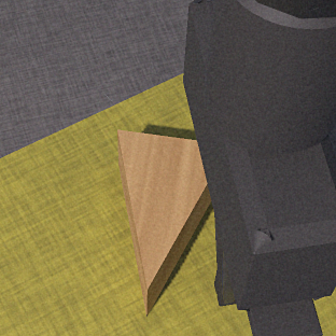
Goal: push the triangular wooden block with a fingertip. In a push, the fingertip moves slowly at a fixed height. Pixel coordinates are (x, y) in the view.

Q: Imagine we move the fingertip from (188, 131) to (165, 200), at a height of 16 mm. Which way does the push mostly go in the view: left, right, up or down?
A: down

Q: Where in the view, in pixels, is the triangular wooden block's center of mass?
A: (164, 201)

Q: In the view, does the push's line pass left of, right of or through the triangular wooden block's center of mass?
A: Through it

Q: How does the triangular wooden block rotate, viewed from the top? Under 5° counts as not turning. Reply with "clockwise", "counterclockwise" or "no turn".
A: no turn
